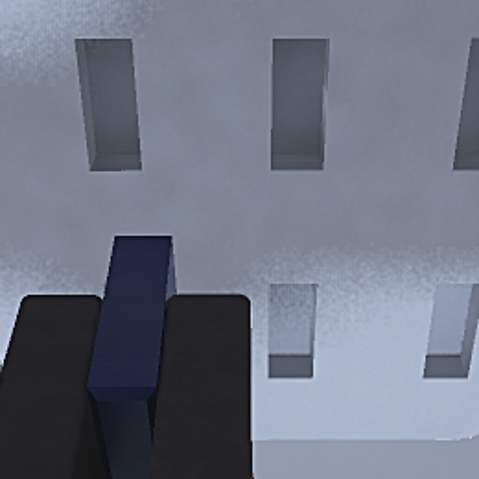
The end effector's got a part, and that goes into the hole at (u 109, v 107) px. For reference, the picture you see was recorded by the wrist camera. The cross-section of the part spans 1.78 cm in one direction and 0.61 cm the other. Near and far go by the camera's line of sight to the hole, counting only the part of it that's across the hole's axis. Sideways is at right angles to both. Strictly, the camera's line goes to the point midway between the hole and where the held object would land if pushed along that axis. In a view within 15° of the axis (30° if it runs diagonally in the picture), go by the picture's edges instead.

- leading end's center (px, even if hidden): (151, 294)
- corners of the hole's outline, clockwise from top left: (74, 39), (131, 38), (142, 170), (89, 170)
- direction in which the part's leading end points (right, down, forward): [0.00, -0.70, 0.71]
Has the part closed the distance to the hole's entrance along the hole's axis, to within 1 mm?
no
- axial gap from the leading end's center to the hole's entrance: 0.0412 m
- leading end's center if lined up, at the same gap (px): (56, 226)
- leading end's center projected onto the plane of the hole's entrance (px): (177, 162)
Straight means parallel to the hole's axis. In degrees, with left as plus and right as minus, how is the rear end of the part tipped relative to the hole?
-4°
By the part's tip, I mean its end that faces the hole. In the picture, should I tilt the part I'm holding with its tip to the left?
No
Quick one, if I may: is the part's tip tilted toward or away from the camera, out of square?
Toward
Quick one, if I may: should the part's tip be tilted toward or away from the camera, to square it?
Away
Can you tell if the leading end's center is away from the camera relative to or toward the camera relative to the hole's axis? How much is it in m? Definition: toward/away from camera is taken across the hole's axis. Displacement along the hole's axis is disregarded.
away, 0.0045 m
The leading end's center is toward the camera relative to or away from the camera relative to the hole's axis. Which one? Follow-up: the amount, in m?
away, 0.0045 m
